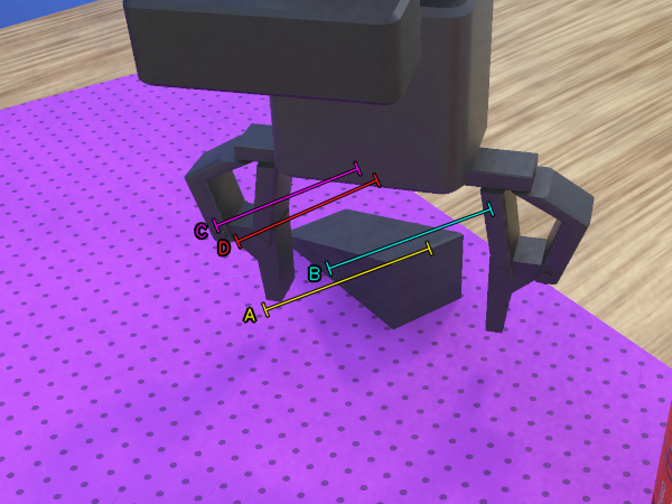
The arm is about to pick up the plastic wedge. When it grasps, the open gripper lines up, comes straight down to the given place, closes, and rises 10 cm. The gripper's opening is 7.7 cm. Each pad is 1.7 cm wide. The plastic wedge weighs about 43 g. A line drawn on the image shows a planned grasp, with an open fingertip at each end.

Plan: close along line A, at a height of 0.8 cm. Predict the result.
It's held firmly, and lifts cleanly.
